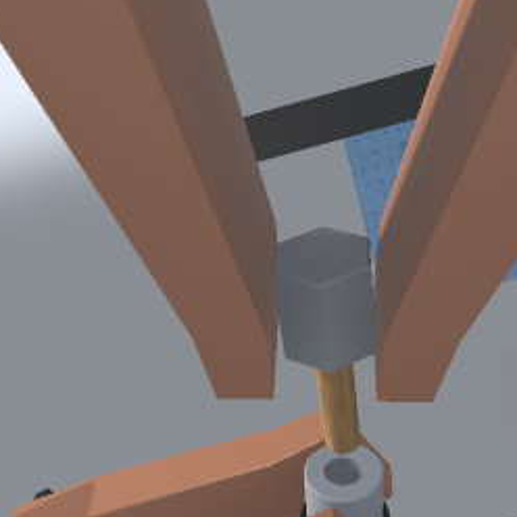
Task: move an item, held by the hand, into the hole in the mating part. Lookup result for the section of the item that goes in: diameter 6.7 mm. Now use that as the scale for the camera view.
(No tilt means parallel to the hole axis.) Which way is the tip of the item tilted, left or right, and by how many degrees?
Right, 4 degrees
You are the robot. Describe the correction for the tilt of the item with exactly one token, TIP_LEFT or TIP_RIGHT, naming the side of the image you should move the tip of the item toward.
TIP_LEFT
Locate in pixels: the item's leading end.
(343, 441)
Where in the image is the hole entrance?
(343, 470)
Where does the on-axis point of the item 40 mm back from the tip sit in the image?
(322, 265)
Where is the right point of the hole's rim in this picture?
(362, 469)
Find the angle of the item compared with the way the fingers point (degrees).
17 deg
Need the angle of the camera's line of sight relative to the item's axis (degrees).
45 deg
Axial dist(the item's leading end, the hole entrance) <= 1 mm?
No
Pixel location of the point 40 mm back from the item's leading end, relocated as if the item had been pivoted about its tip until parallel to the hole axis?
(338, 265)
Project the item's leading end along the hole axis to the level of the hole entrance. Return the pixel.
(343, 469)
